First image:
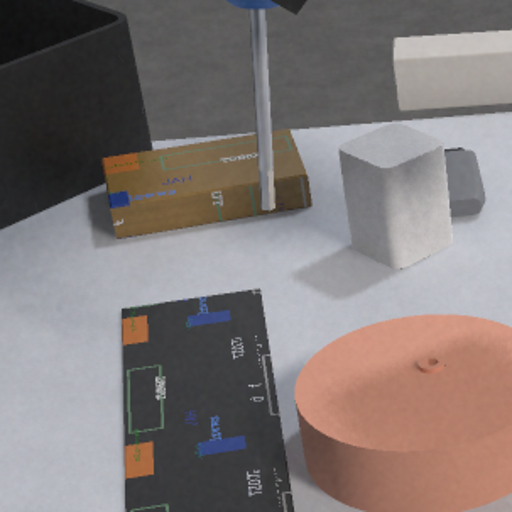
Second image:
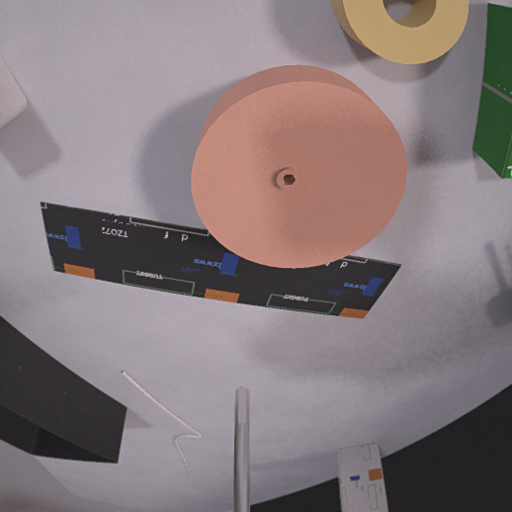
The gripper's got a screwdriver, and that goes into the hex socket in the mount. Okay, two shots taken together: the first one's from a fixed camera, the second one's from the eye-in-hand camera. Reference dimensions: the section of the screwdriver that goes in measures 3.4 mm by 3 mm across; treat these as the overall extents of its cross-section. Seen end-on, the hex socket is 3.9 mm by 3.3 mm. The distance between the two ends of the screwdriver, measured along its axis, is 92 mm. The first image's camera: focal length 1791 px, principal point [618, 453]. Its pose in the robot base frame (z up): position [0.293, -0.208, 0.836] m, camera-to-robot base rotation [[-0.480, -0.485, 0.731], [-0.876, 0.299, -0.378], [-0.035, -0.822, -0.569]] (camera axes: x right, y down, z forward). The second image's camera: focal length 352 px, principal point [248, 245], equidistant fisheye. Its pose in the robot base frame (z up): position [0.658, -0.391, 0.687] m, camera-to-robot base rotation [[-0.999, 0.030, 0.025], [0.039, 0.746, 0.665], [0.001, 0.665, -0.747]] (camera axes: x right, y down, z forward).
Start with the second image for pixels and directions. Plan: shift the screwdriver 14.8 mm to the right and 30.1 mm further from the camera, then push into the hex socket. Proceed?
Not yet. That move goes the wrong way. Swing the screwdriver's rear end 6° further from the camera, pivoting on its tip. Shift the screwdriver 14.8 mm to the right and 30.1 mm nearer to the camera. Then guide it straight in.
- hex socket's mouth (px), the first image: [431, 362]
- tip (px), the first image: [268, 208]
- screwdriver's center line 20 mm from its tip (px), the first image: [263, 126]
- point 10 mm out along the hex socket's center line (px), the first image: [427, 327]
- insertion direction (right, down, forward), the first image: [0.04, 0.82, 0.57]
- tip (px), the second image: [242, 389]
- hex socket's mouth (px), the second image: [288, 179]
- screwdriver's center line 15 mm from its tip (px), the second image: [241, 445]
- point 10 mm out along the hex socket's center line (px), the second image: [292, 200]
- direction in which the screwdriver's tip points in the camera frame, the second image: [0.00, -0.59, 0.81]
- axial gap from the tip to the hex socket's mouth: 44.7 mm
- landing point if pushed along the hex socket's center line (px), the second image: [243, 262]
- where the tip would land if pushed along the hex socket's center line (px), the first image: [294, 372]
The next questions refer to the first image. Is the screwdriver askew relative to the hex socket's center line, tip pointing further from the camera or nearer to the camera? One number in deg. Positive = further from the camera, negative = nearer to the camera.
-1
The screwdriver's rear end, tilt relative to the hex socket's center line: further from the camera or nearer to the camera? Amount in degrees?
1° further
